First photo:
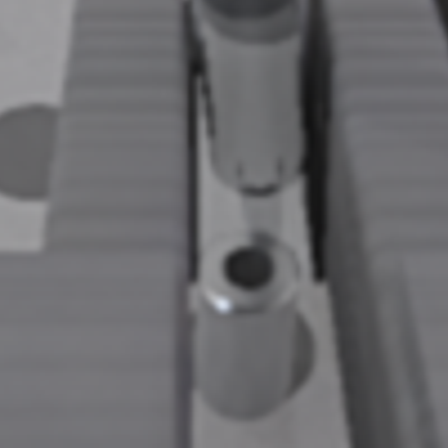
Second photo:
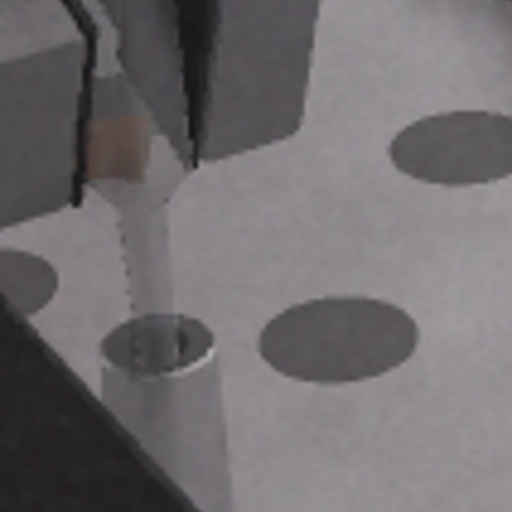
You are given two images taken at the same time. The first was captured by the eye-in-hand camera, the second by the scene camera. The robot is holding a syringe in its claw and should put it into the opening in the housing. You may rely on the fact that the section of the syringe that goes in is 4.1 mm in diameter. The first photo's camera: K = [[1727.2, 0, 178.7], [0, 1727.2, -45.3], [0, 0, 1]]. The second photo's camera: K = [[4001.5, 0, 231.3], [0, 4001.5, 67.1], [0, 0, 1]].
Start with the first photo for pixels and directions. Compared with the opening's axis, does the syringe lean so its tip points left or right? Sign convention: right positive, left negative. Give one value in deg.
+3

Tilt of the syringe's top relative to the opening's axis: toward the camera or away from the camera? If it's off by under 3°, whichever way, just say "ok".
Toward

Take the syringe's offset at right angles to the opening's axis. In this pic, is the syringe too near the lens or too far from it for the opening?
Too far

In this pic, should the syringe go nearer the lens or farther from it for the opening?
Nearer

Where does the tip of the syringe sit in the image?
(263, 234)

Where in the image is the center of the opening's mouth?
(248, 268)

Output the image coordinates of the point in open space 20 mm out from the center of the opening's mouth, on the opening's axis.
(254, 139)

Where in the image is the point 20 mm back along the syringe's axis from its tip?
(257, 137)

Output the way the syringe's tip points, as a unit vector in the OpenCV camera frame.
[0.07, 0.58, 0.82]

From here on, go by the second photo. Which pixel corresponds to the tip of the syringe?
(159, 364)

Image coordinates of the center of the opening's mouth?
(157, 343)

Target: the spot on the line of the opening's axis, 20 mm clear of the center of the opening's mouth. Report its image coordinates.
(136, 138)

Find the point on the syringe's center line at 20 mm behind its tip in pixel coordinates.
(133, 138)

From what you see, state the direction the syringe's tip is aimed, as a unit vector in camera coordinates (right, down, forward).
[0.10, 0.95, 0.30]

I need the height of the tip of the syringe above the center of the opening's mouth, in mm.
0 mm

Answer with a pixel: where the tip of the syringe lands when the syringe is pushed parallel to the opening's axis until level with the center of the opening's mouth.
(159, 368)

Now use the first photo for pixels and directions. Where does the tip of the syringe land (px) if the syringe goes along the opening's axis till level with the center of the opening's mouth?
(263, 237)
